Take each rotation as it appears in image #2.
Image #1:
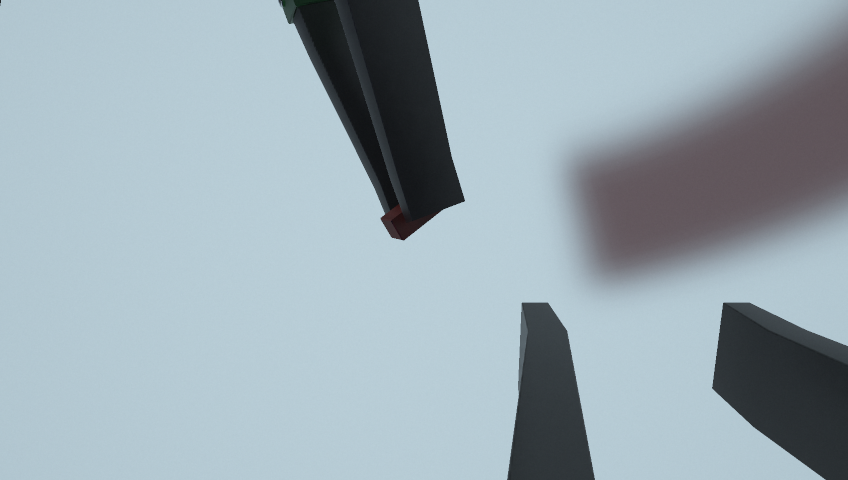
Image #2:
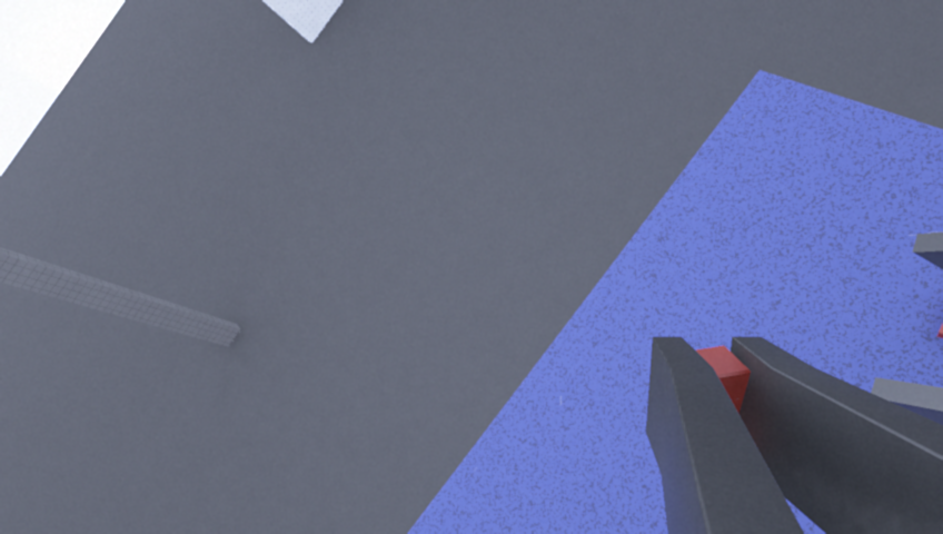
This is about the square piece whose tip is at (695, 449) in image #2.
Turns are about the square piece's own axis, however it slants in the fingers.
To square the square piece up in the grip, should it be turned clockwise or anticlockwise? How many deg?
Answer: clockwise, 13.5 degrees
